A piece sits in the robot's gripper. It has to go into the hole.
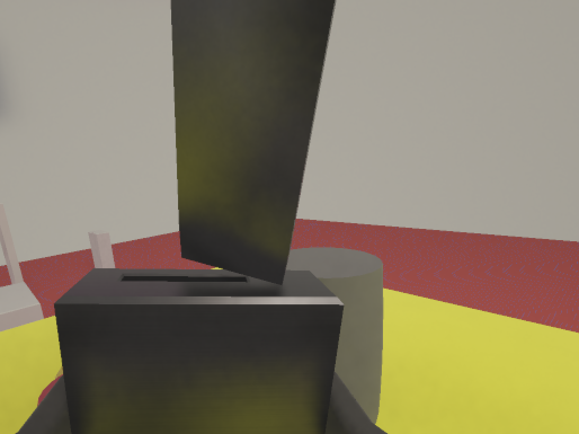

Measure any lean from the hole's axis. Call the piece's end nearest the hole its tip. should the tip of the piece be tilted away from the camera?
no
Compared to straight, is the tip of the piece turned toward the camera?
No
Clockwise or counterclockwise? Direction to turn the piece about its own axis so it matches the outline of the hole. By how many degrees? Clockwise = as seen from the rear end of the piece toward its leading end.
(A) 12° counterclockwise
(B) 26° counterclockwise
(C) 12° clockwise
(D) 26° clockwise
B
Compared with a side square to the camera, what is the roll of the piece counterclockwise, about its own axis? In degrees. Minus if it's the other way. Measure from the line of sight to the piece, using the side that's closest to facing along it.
-20
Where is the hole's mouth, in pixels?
[185, 277]
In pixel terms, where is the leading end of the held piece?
[229, 270]
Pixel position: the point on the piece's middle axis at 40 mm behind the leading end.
[246, 21]
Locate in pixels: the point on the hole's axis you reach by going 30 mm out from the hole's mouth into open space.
[184, 114]
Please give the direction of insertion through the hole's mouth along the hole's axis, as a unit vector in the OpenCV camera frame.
[-0.03, 0.96, 0.29]
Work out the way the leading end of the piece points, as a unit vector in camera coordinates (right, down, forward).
[-0.05, 0.83, 0.55]
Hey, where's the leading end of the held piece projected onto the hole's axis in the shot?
[185, 269]
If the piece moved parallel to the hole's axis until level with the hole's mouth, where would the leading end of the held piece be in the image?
[229, 277]
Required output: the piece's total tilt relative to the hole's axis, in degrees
17°
